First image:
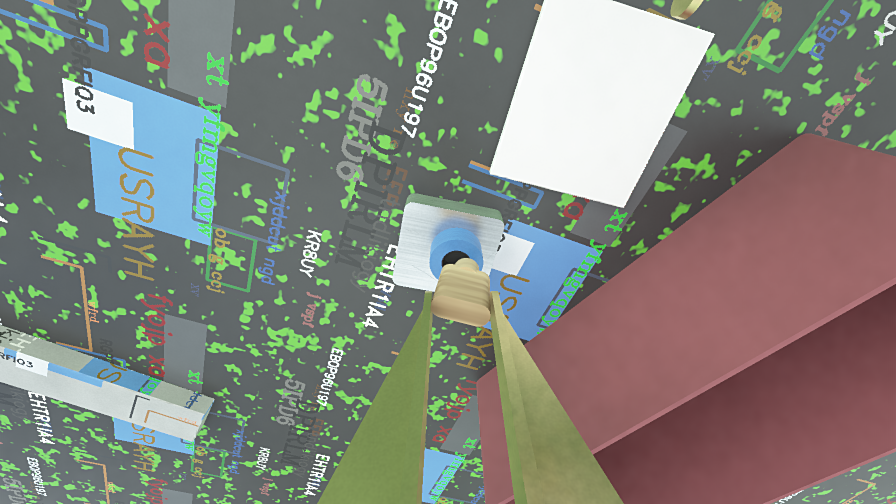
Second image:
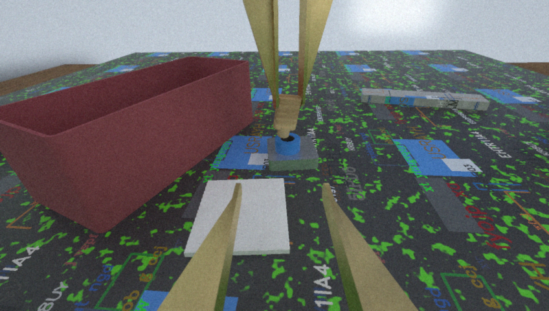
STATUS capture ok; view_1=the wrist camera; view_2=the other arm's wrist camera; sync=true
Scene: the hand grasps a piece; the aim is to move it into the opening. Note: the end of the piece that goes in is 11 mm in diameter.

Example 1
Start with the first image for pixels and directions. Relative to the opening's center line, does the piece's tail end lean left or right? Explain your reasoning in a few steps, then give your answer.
Tip at [466, 269]
30 mm back along its center line: [461, 300]
If it were straight, that would be at [469, 314]
The difference has a component of 7.0 px left
At about 2.81 px/mm, that's 7.0 / 2.81 = 2.5 mm
Its tail end leans asin(2.5 / 30) = 5° that way, so its tip points right
Answer: left
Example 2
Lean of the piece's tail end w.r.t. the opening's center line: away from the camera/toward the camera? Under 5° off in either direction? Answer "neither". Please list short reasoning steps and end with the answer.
Tip at [466, 269]
30 mm back along its center line: [461, 300]
If it were straight, that would be at [469, 314]
The difference has a component of 13.4 px toward the camera
At about 2.23 px/mm, that's 13.4 / 2.23 = 6.0 mm
Its tail end leans asin(6.0 / 30) = 12° that way, so its tip points away from the camera
Answer: toward
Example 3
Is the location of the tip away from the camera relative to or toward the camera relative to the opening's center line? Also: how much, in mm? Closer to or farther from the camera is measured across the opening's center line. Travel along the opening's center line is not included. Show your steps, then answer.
The first image: tip at [466, 269], opening at [456, 263]
The second image: tip at [282, 134], opening at [287, 138]
Let g be the gap along the axis, d the offset away from the first image's camera, and s the offset to the right in the first image
s ≈ 4.2 mm
In the first image it looks 2.7 mm out along the axis: 0.52 g + 0.85 d - 0.02 s = 2.7
In the second image it looks 3.3 mm out along the axis: 0.88 g + 0.43 d - 0.17 s = 3.3
Solving: g = 4.2 mm, d = 0.7 mm
Answer: away, 0.7 mm
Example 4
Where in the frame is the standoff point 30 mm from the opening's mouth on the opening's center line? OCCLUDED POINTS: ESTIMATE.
[457, 306]
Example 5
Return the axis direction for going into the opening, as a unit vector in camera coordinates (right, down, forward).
[0.00, -0.49, 0.87]
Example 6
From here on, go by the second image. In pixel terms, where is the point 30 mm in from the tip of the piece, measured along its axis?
[288, 106]
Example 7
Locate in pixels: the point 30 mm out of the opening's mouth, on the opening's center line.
[287, 107]
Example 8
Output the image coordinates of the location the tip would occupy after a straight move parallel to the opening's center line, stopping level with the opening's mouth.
[283, 138]
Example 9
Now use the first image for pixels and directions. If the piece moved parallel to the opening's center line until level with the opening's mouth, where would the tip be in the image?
[466, 264]
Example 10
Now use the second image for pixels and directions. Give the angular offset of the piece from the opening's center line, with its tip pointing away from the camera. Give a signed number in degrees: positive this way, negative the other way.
9
